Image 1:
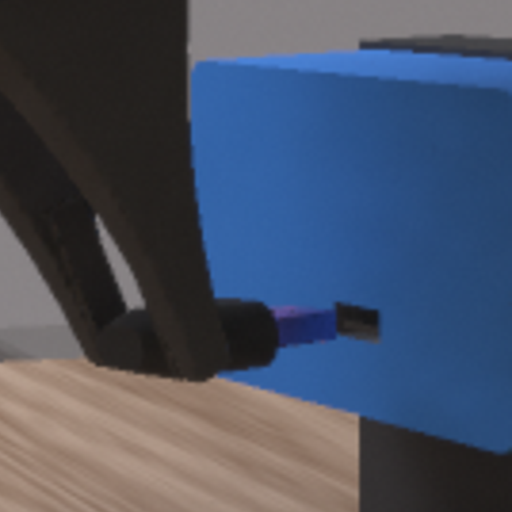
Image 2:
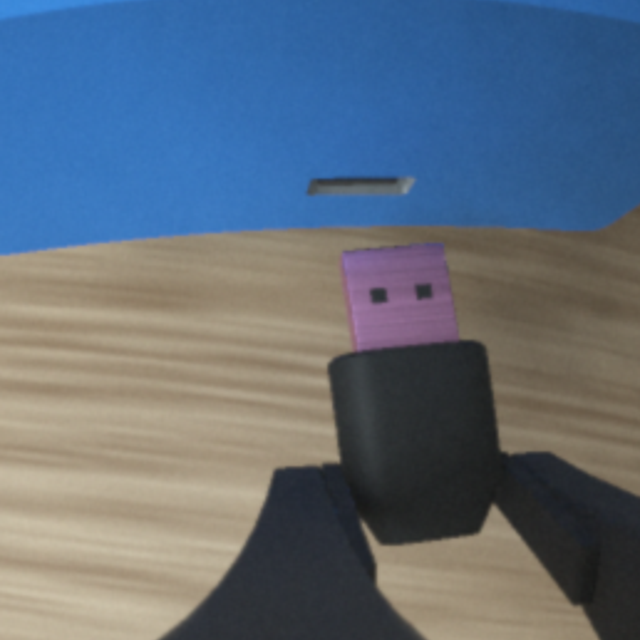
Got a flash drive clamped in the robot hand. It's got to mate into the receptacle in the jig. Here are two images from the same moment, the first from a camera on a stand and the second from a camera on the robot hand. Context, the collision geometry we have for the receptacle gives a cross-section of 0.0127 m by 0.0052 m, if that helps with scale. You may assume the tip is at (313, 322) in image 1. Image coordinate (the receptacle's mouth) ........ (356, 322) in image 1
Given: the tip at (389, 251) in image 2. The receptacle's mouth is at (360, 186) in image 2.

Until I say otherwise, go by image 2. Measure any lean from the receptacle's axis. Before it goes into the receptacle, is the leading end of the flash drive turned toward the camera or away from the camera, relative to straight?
toward

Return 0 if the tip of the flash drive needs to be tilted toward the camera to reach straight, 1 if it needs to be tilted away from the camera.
1

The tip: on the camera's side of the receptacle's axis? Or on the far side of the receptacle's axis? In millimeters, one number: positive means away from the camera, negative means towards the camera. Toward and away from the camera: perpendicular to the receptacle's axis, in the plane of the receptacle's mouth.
-0.4

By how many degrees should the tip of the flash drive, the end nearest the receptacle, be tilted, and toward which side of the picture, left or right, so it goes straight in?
3° to the right

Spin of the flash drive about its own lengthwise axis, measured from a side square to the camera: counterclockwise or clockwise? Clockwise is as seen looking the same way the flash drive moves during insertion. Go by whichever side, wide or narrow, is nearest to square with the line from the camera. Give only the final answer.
Clockwise

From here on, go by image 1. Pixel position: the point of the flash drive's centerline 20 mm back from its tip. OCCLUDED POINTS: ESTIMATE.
(199, 337)

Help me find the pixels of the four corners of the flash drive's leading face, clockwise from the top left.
(289, 305), (336, 310), (338, 340), (291, 334)

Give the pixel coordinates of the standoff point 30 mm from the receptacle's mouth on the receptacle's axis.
(180, 337)

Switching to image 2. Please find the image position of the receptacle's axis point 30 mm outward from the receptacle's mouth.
(387, 432)

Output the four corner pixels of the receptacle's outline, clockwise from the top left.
(310, 178), (416, 177), (406, 194), (305, 195)

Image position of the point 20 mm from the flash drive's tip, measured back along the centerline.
(416, 420)

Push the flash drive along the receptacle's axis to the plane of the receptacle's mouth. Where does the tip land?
(380, 183)

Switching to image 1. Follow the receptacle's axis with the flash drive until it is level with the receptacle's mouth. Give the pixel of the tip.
(364, 318)
